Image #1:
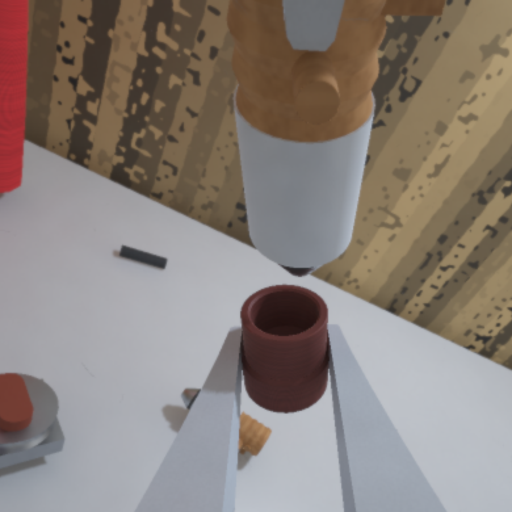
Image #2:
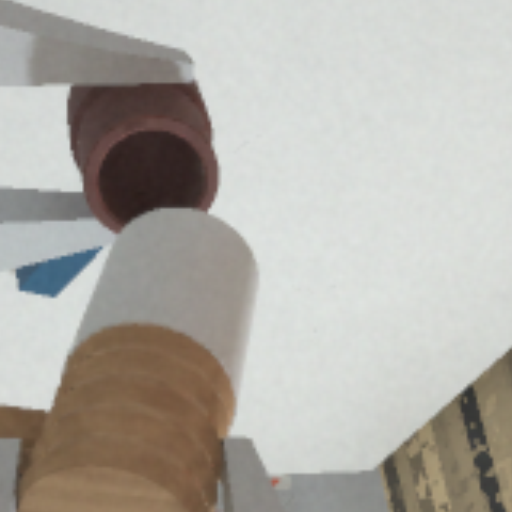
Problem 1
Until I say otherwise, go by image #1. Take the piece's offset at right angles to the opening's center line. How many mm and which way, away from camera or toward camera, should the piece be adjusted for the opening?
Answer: 7.8 mm toward the camera.

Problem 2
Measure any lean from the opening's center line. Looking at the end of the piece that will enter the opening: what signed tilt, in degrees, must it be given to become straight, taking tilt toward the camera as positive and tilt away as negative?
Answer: 16.4°

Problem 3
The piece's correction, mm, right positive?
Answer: -4.9 mm

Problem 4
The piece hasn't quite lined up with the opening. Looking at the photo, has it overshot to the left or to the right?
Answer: It has overshot to the right.

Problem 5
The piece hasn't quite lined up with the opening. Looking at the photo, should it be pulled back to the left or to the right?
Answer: It should be pulled back to the left.
